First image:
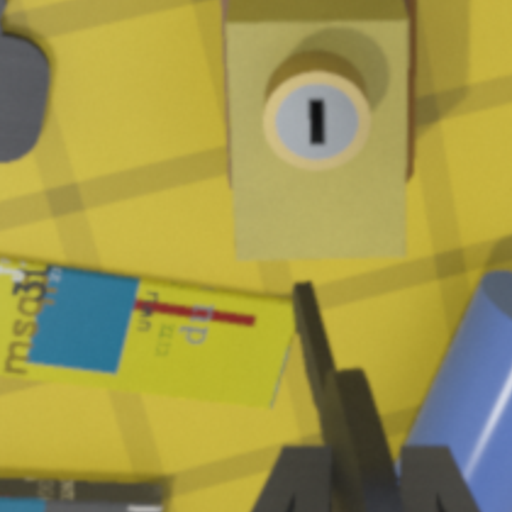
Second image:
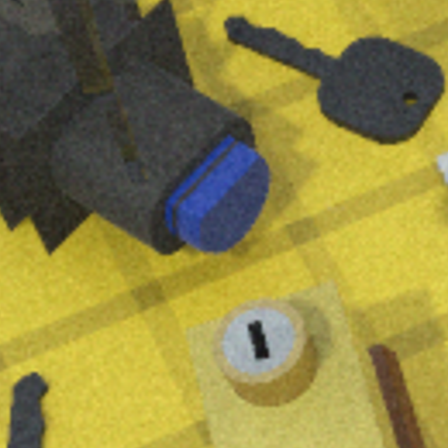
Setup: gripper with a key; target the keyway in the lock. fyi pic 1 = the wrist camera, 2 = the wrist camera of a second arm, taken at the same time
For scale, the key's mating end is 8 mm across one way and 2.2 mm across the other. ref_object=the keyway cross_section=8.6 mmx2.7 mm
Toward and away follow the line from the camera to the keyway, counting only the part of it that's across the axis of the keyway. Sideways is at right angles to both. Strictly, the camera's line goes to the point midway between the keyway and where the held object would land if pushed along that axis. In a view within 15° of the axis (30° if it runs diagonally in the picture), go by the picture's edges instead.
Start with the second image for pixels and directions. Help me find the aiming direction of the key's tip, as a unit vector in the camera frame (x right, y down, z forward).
[0.00, 0.43, 0.91]

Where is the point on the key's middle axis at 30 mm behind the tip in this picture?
(89, 45)

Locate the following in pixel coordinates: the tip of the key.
(139, 177)

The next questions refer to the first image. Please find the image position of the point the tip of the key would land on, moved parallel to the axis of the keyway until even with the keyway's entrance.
(299, 120)

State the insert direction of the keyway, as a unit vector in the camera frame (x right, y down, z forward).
[-0.05, -0.35, 0.94]

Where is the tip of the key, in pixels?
(300, 297)

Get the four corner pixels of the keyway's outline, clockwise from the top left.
(308, 98), (324, 98), (325, 144), (309, 145)

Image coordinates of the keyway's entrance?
(317, 121)

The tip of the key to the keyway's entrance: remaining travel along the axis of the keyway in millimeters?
56.3 mm

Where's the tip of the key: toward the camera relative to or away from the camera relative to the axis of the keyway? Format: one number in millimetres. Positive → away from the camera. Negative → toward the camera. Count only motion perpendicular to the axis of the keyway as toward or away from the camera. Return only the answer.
-0.3

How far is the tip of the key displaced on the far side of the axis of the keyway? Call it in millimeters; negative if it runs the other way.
-0.3

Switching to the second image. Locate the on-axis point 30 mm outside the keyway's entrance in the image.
(210, 259)

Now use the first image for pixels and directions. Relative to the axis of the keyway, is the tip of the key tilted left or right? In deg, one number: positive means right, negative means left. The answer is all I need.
-7

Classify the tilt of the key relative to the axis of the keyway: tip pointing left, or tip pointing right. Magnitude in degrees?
left, 7 degrees

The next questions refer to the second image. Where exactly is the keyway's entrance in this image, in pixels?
(258, 340)

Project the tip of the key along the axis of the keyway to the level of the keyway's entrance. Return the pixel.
(243, 344)
